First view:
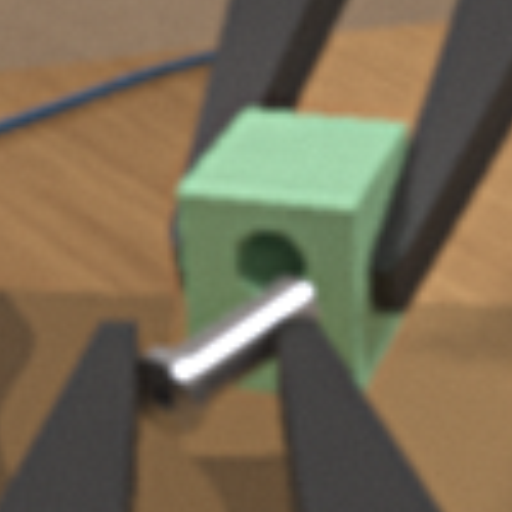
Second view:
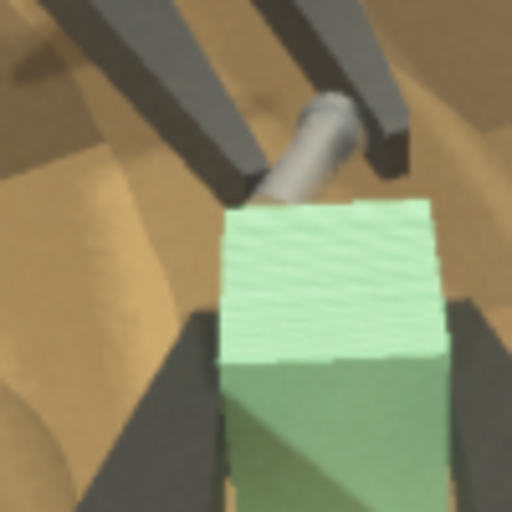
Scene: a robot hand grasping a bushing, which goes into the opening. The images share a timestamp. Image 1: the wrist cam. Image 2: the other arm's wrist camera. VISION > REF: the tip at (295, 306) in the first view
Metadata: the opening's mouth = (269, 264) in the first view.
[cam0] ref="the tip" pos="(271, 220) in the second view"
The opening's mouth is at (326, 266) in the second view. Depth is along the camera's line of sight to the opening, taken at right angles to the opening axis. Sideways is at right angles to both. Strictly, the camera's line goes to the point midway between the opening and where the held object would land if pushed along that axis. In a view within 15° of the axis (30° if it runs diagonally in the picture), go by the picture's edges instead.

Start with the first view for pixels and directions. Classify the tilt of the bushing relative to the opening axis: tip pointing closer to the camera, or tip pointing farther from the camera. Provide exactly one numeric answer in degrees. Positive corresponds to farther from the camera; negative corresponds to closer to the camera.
-13
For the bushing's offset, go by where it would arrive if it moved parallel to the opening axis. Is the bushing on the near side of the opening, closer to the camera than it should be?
Yes
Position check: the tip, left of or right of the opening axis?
right
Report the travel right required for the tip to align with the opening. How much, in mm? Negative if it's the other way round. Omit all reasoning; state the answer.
-5
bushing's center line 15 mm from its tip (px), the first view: (207, 366)
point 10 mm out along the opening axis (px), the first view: (242, 303)
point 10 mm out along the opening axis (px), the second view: (323, 213)
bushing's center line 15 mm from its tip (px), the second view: (316, 154)
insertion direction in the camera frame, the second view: [0.02, 0.55, -0.83]
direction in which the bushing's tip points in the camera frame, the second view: [-0.35, 0.51, -0.79]
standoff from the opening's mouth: 9 mm
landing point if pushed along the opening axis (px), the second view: (271, 269)
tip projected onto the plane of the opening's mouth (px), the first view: (318, 269)
